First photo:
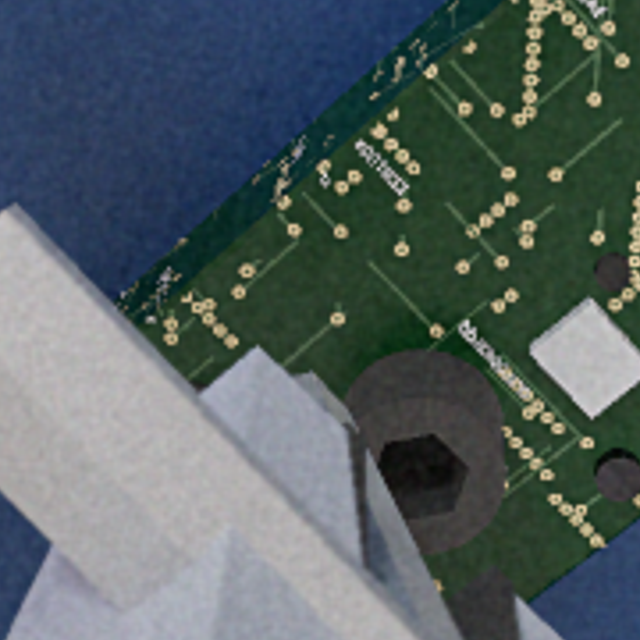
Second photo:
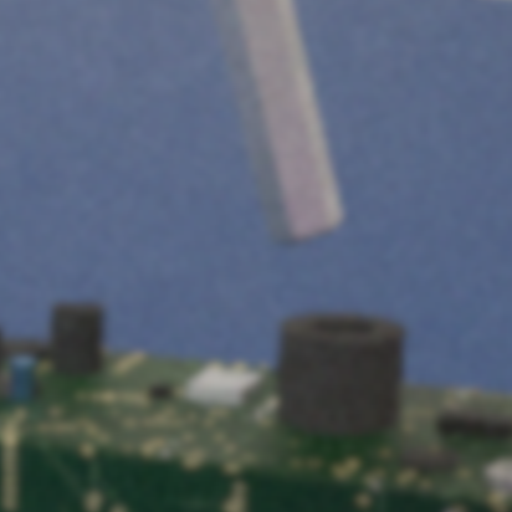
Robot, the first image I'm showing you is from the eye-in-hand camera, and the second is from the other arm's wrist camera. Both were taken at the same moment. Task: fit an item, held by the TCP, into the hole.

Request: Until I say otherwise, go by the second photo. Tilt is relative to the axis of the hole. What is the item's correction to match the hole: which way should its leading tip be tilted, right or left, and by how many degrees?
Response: Left, 16 degrees

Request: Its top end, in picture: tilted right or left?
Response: left

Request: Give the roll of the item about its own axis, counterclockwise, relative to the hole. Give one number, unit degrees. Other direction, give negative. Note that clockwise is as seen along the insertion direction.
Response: -1

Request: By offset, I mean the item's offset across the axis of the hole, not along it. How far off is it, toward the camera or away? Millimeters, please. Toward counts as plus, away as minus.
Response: +14.5 mm

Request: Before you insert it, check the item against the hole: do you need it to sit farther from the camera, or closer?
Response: Farther
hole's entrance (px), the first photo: (419, 477)
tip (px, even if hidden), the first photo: (295, 422)
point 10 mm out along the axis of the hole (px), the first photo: (416, 528)
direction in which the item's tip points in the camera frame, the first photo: [-0.08, -0.15, 0.99]
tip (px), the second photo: (307, 233)
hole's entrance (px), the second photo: (342, 326)
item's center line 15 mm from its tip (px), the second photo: (276, 106)
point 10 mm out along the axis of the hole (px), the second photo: (346, 245)
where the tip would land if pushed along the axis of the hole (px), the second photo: (301, 352)
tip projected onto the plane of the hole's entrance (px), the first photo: (308, 357)

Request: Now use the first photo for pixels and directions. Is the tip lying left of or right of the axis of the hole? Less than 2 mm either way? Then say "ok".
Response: left
